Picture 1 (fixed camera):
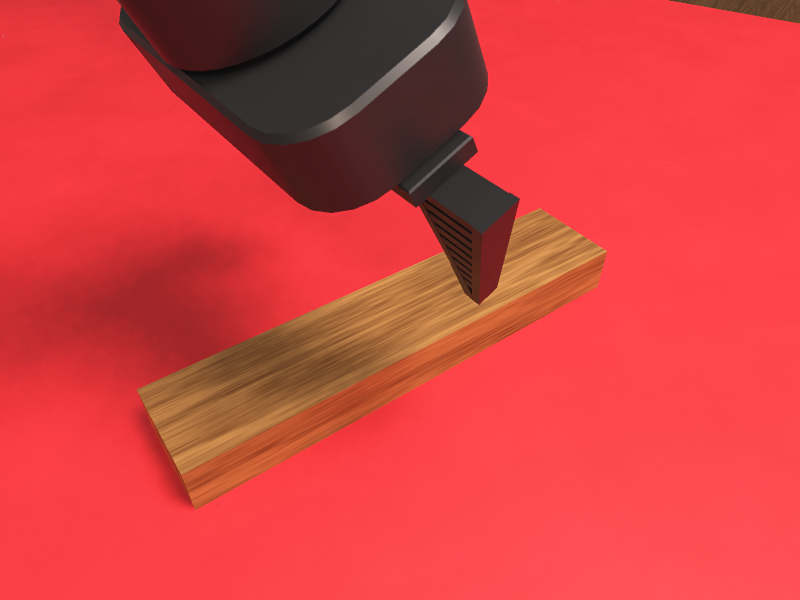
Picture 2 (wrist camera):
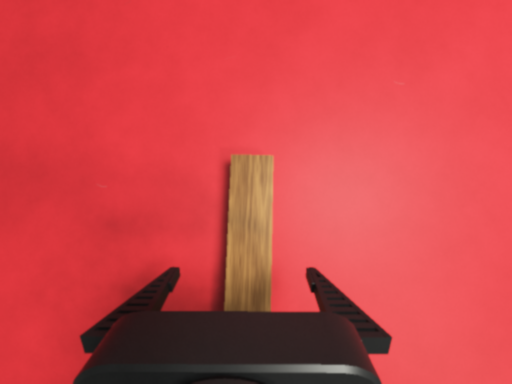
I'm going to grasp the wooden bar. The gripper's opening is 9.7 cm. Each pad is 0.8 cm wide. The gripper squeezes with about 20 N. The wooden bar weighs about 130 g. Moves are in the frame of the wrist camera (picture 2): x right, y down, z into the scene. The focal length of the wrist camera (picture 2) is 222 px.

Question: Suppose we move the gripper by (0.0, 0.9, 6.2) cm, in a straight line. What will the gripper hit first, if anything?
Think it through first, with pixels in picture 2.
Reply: Path of the gripper's tip: (242, 271) to (246, 258)
Height above the table: 7.1 cm to 0.8 cm
Nothing is in the way.
Answer: Nothing

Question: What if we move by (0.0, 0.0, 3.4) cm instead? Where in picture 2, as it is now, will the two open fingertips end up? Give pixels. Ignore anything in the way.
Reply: (192, 258) and (297, 258)

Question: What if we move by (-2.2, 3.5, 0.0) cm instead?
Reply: (151, 316) and (277, 316)

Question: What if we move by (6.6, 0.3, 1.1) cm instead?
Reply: (264, 270) and (382, 270)
